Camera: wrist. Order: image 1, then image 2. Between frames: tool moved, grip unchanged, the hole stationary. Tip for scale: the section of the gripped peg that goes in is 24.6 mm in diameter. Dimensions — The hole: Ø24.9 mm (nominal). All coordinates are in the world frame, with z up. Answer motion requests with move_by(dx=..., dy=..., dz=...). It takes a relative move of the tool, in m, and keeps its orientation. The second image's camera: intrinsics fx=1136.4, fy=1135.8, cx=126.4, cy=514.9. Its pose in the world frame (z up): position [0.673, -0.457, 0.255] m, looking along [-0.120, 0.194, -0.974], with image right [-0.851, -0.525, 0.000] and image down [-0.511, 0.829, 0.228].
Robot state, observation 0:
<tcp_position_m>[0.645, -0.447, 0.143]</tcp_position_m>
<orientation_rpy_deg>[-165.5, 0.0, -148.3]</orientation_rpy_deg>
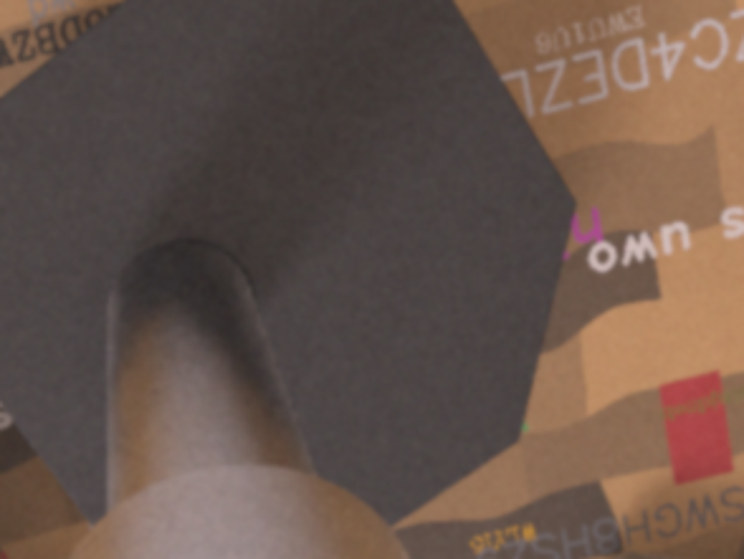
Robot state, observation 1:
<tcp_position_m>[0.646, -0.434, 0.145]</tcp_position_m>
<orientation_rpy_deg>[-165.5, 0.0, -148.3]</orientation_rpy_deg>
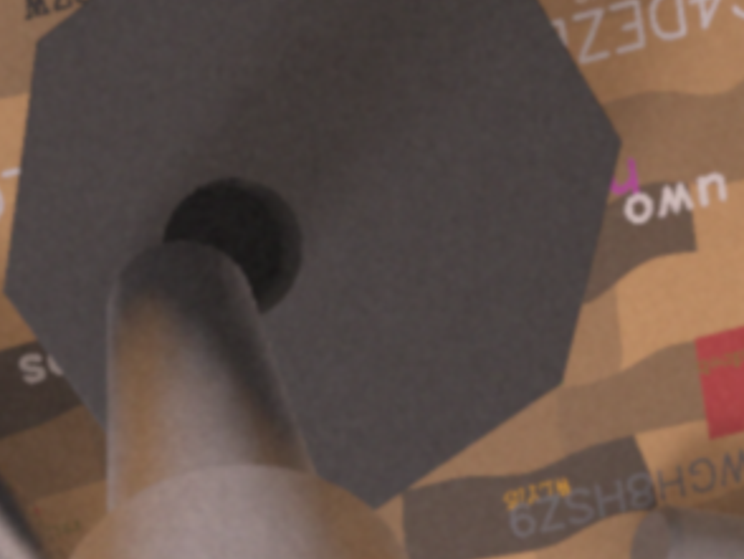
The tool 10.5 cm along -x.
move_by(dx=-0.105, dy=0.000, dz=0.000)

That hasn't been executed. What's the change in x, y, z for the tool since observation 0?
[0.001, 0.013, 0.002]

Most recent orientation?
[-165.5, 0.0, -148.3]

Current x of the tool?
0.646
